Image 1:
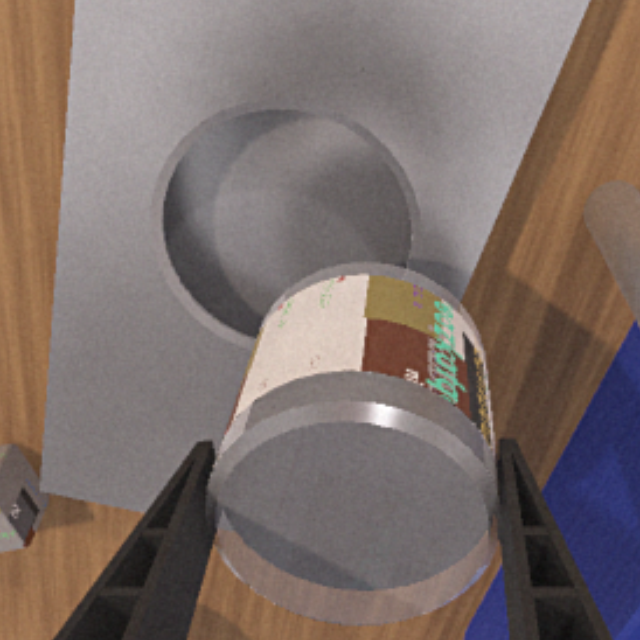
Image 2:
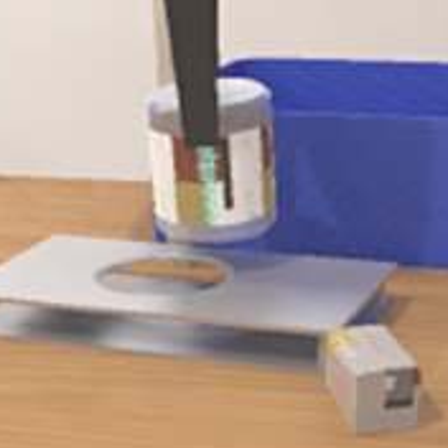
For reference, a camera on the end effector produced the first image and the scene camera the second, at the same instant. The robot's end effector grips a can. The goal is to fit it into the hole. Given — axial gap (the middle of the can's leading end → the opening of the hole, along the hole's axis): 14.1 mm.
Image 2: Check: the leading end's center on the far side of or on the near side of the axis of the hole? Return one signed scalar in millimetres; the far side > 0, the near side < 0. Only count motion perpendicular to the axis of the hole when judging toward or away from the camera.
14

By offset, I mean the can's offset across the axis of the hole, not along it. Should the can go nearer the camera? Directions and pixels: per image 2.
Yes

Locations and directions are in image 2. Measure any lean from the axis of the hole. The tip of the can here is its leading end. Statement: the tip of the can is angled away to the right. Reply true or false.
true

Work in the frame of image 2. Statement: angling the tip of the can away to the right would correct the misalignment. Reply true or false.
false

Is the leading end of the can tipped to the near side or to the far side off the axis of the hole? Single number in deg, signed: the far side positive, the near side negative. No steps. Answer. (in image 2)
4

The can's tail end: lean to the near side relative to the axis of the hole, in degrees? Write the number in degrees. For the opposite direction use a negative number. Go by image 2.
4

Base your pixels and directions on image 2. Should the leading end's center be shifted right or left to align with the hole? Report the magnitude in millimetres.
21 mm left

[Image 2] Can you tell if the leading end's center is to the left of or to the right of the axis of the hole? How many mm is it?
21 mm right

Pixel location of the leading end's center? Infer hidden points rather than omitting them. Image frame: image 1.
x=370, y=365

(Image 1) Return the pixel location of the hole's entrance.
x=287, y=242

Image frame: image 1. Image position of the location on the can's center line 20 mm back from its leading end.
x=363, y=423

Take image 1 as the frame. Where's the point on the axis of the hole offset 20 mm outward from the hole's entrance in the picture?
x=280, y=290

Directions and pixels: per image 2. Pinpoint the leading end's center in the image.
x=216, y=224

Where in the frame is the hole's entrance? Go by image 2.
x=163, y=273

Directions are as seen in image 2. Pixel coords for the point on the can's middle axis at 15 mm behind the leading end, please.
x=214, y=185

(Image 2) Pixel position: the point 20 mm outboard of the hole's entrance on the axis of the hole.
x=160, y=220

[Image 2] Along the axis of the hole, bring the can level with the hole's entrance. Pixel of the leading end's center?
x=218, y=261

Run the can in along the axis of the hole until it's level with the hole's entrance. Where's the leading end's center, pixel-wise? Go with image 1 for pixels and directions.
x=369, y=329

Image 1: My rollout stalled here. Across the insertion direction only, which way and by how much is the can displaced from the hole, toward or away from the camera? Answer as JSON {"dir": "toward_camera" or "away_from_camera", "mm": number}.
{"dir": "away_from_camera", "mm": 18}

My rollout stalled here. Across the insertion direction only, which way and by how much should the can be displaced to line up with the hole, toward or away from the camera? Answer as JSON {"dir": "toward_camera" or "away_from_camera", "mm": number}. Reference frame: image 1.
{"dir": "toward_camera", "mm": 18}
